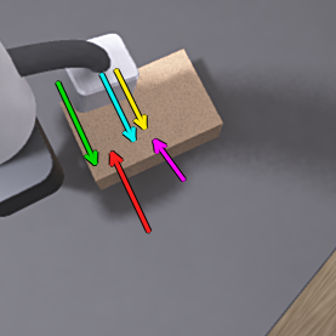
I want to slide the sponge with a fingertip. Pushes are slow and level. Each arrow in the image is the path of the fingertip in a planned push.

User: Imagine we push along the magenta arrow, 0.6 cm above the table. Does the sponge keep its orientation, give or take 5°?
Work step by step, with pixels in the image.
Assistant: The push goes from (183, 179) to (155, 141).
In the image, it goes mostly up.
The center of mass is at (142, 120).
The push's line passes through the center of mass.
Pushing up, through the center of mass, slides it with almost no turn.
Answer: Yes
